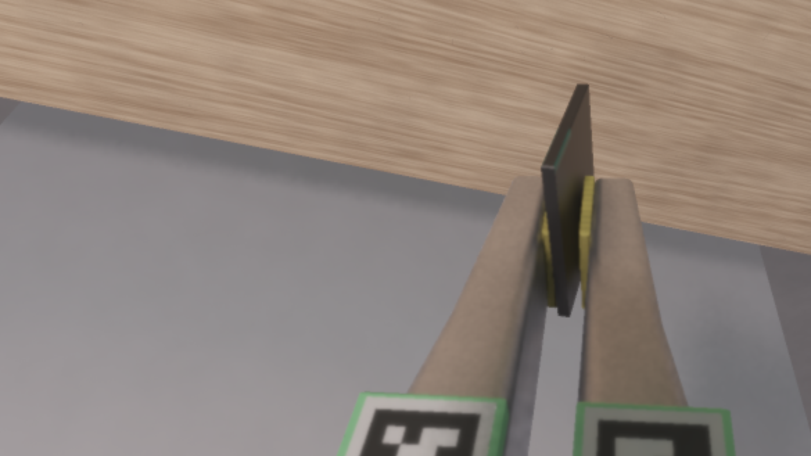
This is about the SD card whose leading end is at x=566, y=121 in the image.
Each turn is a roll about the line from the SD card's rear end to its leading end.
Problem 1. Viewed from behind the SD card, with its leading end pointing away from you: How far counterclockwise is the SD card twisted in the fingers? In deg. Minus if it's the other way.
9

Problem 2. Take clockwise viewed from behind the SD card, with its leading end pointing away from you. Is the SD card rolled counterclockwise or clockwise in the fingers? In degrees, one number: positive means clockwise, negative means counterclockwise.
-9

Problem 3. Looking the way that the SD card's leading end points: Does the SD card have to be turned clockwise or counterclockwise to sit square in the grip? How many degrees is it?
Clockwise, 9 deg

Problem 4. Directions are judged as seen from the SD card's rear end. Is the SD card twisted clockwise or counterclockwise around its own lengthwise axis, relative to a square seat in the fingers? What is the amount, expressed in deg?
Counterclockwise, 9 deg
